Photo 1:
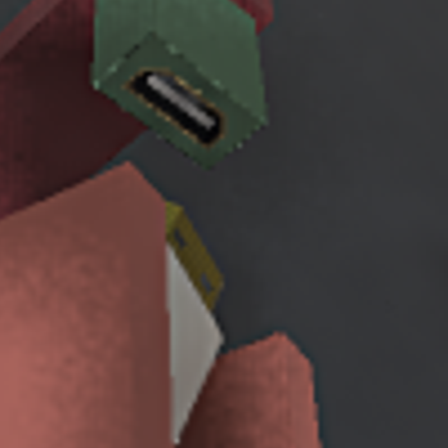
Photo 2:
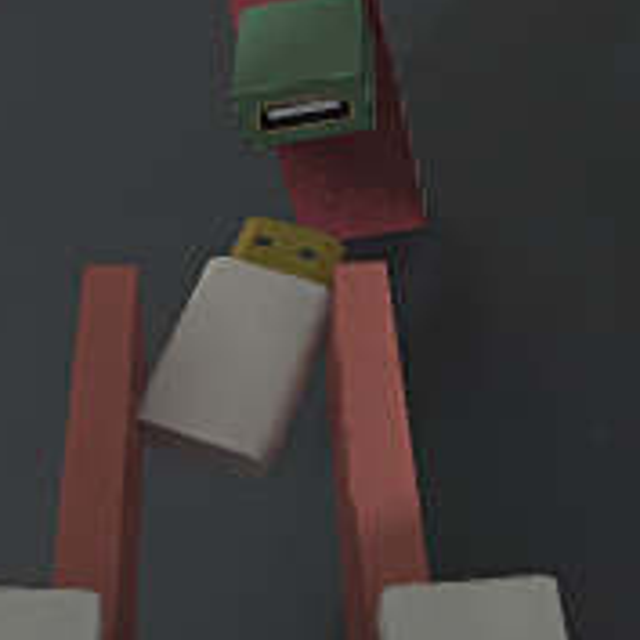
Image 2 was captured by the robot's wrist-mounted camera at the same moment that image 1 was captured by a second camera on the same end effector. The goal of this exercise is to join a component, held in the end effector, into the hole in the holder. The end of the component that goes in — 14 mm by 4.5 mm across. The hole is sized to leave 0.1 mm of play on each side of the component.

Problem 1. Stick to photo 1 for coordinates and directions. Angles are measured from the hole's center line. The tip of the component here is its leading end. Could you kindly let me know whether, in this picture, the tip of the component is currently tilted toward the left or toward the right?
The tip is tilted toward the right.

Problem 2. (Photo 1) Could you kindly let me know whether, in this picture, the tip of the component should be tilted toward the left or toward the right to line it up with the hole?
The tip should be tilted toward the left.

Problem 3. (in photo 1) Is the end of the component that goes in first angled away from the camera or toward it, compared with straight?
away

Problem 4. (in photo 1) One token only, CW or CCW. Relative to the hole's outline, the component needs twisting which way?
CCW

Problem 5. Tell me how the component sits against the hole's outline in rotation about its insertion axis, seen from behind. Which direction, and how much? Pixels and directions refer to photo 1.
Clockwise, 15 degrees
